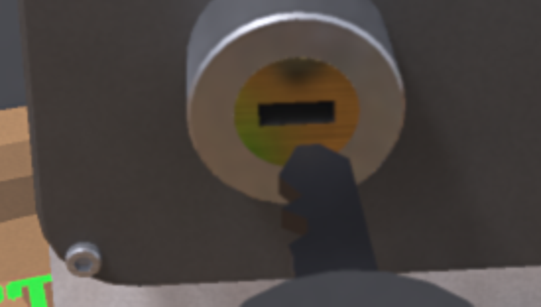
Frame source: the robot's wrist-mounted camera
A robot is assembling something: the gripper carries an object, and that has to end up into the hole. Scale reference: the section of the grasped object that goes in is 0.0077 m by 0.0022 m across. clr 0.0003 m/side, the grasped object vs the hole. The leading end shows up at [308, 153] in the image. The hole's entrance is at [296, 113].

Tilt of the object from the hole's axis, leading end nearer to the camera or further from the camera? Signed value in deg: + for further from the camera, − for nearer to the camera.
-2

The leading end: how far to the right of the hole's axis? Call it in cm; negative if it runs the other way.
0.06

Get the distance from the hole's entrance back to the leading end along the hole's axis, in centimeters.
0.80 cm

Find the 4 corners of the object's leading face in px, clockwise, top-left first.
[296, 145], [319, 143], [319, 161], [297, 163]

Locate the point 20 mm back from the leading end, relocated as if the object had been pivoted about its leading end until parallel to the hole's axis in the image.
[326, 281]

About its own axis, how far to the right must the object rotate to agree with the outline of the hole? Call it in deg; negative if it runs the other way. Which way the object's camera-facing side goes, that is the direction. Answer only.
1

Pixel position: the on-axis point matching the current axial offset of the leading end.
[302, 154]

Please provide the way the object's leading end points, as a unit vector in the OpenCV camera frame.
[-0.10, -0.36, 0.93]

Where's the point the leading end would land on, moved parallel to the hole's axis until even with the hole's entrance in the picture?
[302, 111]

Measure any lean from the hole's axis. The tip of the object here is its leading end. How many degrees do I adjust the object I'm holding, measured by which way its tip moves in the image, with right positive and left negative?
2°
